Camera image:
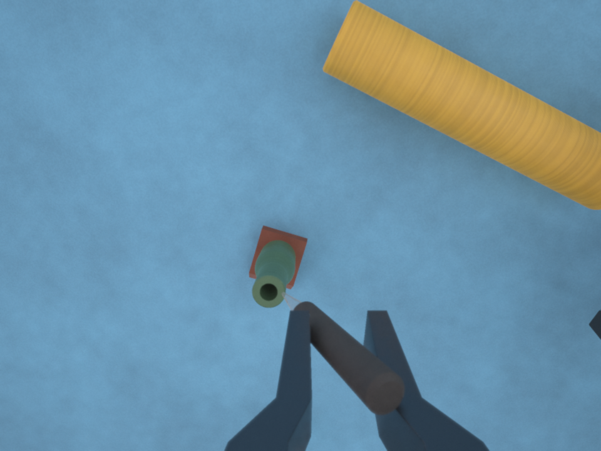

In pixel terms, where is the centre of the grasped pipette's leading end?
[283, 293]

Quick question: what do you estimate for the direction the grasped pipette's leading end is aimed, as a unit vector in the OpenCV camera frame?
[-0.33, -0.11, 0.94]

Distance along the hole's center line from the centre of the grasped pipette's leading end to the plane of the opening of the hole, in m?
0.0078 m

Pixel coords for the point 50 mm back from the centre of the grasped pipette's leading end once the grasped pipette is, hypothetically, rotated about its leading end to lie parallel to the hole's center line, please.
[271, 377]

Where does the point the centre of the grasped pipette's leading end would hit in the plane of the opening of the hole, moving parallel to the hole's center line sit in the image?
[284, 286]

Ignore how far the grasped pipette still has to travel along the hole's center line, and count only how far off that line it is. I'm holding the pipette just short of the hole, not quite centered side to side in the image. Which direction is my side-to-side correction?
Leftward.

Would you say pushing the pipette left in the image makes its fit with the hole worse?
No

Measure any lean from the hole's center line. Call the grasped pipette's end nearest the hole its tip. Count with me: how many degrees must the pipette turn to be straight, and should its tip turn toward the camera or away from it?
5 degrees, toward the camera.

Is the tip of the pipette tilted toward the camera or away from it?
away

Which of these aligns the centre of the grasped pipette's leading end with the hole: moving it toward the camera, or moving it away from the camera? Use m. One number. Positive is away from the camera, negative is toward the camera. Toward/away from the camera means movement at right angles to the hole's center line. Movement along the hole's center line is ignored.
0.0030
